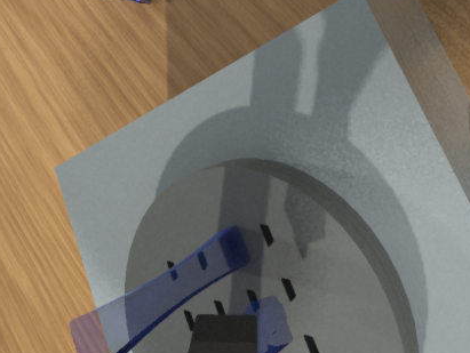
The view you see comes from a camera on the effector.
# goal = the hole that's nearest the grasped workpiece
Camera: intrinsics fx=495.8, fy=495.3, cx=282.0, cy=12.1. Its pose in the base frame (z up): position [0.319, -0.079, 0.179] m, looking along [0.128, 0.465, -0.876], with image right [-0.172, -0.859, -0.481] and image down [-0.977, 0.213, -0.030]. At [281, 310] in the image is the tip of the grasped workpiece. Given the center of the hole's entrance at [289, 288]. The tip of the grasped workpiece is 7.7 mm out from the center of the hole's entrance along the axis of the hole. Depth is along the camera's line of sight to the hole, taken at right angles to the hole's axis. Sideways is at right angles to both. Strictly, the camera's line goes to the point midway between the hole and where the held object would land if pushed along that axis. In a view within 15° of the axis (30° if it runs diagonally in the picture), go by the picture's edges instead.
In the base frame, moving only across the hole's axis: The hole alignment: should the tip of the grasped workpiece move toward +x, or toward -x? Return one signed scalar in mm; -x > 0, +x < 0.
-1
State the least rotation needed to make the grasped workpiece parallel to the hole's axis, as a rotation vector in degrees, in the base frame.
[0, 0, 0]
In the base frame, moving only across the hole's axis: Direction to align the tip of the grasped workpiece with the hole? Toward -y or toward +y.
+y
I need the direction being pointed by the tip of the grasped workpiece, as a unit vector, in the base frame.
[0.00, 0.01, -1.00]
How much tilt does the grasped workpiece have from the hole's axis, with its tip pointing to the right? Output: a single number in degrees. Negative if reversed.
0
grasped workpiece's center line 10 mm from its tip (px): [258, 334]
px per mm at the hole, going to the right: 4.5
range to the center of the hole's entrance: 13.8 cm
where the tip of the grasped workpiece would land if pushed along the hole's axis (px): [296, 294]
